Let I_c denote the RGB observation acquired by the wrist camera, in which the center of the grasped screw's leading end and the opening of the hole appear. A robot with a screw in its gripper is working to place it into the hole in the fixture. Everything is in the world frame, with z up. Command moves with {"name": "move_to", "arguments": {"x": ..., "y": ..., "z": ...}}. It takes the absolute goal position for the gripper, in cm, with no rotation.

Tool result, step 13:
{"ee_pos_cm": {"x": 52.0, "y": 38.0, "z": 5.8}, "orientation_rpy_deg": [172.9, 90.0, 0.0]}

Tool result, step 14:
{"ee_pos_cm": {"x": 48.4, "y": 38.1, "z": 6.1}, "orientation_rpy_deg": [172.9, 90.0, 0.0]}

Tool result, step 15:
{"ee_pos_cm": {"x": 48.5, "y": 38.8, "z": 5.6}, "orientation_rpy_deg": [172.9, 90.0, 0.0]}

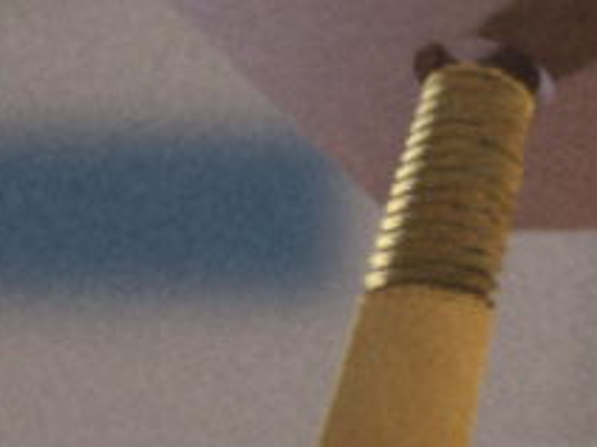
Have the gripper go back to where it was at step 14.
{"name": "move_to", "arguments": {"x": 48.4, "y": 38.1, "z": 6.1}}
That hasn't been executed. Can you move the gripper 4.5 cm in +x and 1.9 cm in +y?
{"name": "move_to", "arguments": {"x": 53.0, "y": 40.7, "z": 5.6}}
